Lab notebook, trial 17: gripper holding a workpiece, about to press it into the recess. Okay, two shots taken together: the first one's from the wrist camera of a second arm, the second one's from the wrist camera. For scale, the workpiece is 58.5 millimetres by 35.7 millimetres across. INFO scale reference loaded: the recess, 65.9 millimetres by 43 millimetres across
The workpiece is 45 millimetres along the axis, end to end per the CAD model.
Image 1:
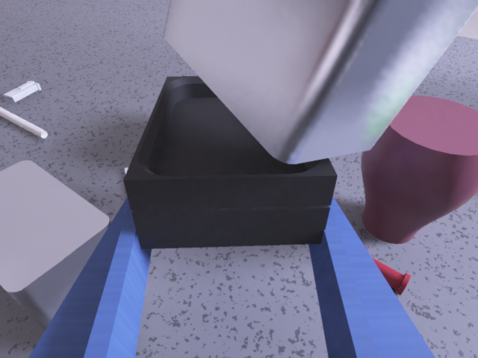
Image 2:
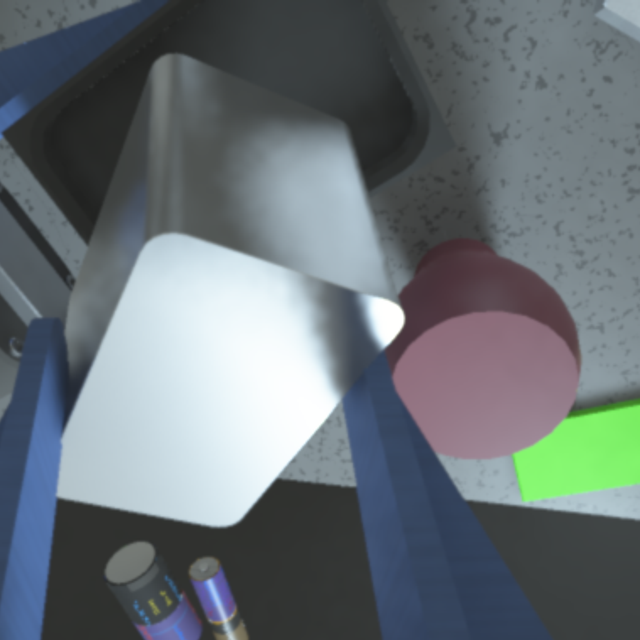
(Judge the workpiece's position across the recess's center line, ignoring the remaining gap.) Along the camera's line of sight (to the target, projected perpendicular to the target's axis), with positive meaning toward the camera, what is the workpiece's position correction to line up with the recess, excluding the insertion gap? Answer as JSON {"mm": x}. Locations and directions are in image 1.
{"mm": -10.5}
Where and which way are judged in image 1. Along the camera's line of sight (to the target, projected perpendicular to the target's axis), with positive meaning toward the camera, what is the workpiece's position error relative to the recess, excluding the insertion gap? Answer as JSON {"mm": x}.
{"mm": 10.5}
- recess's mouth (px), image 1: (228, 112)
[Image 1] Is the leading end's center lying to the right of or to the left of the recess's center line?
right
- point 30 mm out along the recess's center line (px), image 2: (209, 180)
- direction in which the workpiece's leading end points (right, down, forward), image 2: [-0.04, -0.77, 0.64]
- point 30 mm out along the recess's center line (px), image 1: (227, 7)
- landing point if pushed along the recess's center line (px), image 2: (203, 210)
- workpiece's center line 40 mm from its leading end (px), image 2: (201, 390)
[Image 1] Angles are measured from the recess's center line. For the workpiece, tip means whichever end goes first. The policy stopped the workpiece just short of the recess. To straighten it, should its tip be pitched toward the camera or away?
Its tip should be pitched toward the camera.
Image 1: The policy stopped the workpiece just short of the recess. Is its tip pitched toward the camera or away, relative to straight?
Its tip is pitched away from the camera.
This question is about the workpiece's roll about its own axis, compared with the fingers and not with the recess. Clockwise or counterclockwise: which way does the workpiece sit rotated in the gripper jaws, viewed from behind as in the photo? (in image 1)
Clockwise
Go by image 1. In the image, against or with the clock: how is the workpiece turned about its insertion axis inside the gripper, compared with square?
with the clock
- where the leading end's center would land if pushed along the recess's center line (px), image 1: (260, 127)
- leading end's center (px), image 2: (197, 229)
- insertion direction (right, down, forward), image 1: [0.00, 0.81, 0.59]
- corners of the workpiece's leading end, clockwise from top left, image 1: (158, 32), (252, 45), (376, 149), (281, 167)
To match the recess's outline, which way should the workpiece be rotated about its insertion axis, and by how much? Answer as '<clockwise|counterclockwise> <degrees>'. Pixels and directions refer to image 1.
clockwise 33
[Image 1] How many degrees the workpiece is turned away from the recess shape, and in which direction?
33° counterclockwise
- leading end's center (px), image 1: (262, 87)
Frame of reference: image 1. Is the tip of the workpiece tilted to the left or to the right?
The tip is tilted to the left.
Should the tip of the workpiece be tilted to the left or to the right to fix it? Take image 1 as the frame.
The tip should be tilted to the right.
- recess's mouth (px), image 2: (224, 139)
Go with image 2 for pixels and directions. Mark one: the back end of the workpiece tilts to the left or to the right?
right
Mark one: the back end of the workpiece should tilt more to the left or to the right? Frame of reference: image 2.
left
